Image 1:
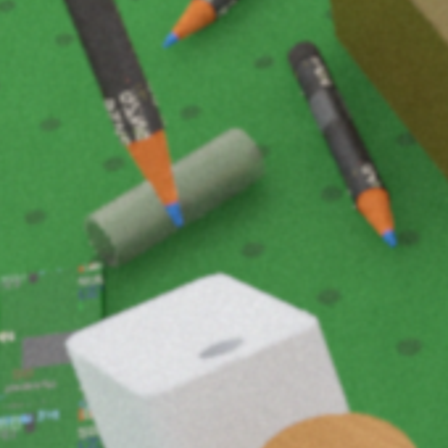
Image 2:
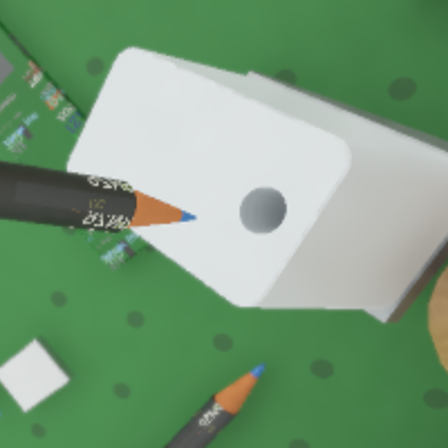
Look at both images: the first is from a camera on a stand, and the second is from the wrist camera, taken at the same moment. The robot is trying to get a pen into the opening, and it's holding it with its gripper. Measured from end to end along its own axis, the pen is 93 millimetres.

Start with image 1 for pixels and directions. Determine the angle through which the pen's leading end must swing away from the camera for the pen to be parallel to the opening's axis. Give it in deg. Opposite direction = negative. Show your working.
If it were straight, the pen would be seen about 77° from end-on
It's seen about 83° from end-on
Its rear end leans 83 - 77 = 6° farther from the camera, so its leading end points closer to the camera
Final answer: +6
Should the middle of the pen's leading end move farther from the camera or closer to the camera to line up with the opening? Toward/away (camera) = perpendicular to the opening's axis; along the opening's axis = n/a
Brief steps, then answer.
Image 1: leading end at (180,225), opening at (221,348)
Image 2: leading end at (194,218), opening at (262,210)
Let g be the gap along the axis, d the offset away from image 1's camera, and s the offset to the right in image 1
s ≈ 0.7 mm
In image 1 it looks 26.4 mm out along the axis: 0.96 g + 0.27 d = 26.4
In image 2 it looks 3.0 mm across the axis (down is positive): -0.58 d - 0.82 s = 3.0
Solving: g = 29.2 mm, d = -6.2 mm
Final answer: farther
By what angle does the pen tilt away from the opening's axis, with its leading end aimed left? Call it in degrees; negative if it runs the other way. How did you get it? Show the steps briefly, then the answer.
Leading end at (180,225)
30 mm back along its center line: (125,90)
If it were straight, that would be at (130,89)
The difference has a component of 5.1 px left
At about 4.92 px/mm, that's 5.1 / 4.92 = 1.0 mm
Its rear end leans asin(1.0 / 30) = 2° that way, so its leading end points right
Final answer: -2
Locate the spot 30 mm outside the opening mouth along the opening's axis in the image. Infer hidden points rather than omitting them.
(173,216)
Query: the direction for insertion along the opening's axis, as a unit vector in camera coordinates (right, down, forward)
[0.34, 0.92, 0.18]
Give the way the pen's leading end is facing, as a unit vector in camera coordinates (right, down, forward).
[0.38, 0.92, 0.08]
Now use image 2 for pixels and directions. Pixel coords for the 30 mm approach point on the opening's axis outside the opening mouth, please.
(171,199)
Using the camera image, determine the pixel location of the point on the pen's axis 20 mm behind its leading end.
(115,206)
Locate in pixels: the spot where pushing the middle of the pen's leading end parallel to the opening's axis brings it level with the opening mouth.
(283,227)
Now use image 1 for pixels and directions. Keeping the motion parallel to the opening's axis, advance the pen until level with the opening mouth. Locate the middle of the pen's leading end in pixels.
(227,354)
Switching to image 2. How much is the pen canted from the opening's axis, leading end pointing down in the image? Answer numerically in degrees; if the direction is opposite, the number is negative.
+2
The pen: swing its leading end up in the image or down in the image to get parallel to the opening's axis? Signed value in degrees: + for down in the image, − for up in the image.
-2
